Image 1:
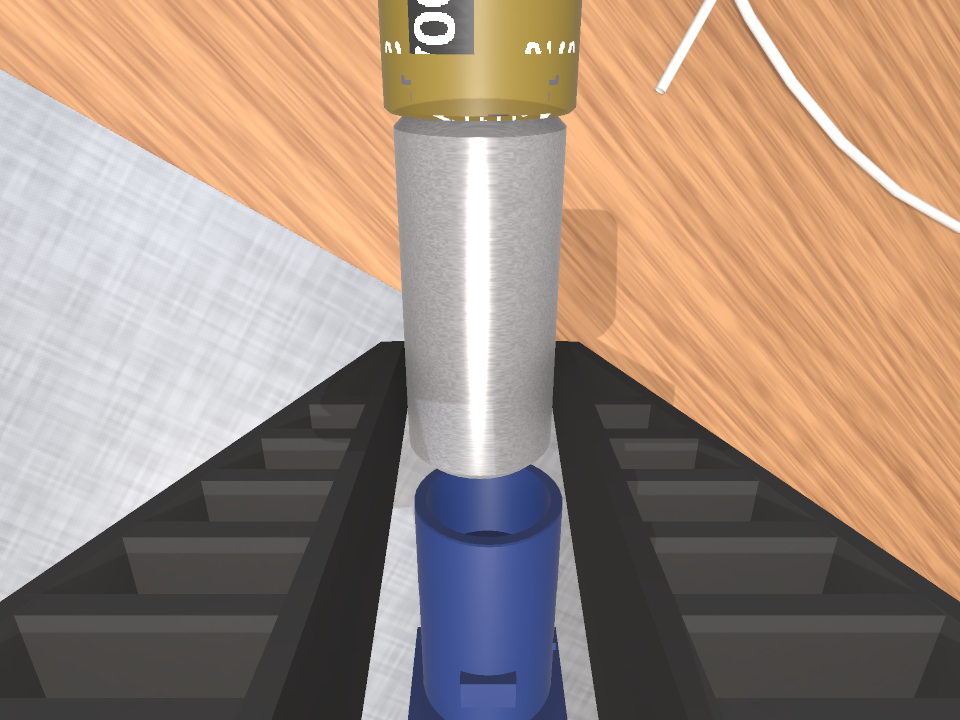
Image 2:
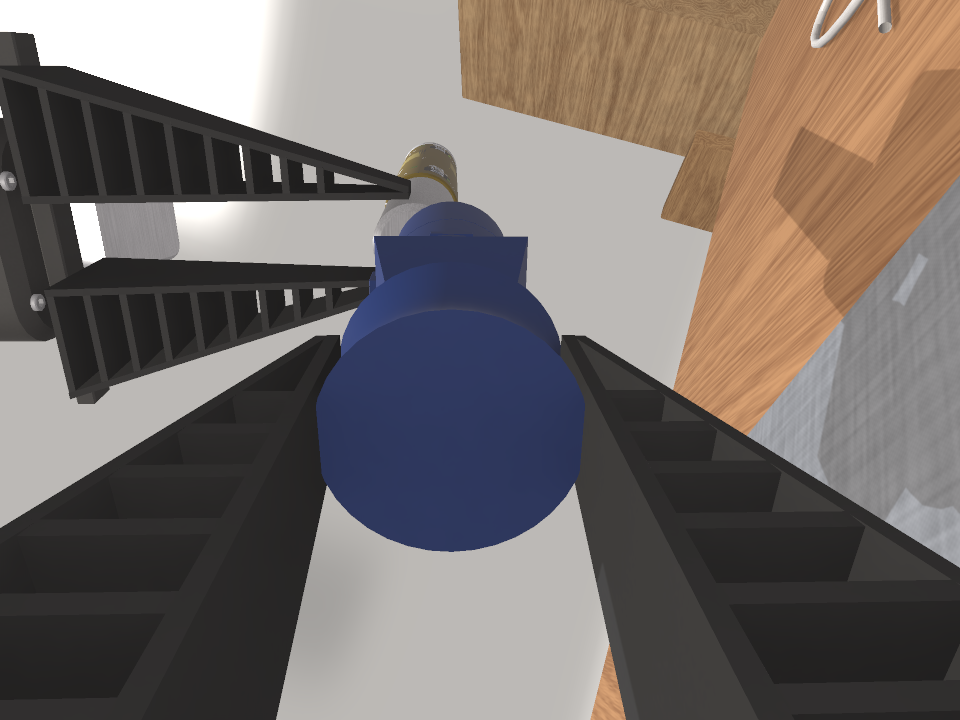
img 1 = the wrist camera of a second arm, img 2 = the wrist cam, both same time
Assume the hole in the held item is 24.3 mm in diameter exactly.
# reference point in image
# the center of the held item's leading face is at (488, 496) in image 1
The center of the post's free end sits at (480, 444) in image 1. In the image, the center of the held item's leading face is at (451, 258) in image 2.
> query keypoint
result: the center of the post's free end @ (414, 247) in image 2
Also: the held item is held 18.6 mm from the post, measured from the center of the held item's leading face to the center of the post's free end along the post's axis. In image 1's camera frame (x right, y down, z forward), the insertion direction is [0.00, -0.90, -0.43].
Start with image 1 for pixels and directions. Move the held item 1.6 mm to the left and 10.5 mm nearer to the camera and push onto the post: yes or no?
Yes. It's already straight, so go ahead.
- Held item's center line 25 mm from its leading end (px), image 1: (487, 592)
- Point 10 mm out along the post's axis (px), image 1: (480, 492)
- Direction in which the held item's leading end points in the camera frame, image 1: [0.00, -0.90, -0.43]
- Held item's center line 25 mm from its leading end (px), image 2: (451, 286)
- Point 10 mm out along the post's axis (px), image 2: (412, 255)
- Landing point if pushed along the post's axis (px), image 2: (451, 241)
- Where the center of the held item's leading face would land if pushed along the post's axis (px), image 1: (488, 413)

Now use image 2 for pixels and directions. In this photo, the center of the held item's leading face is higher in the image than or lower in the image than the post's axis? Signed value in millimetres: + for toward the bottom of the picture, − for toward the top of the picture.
-1.5

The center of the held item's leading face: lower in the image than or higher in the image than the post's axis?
Higher
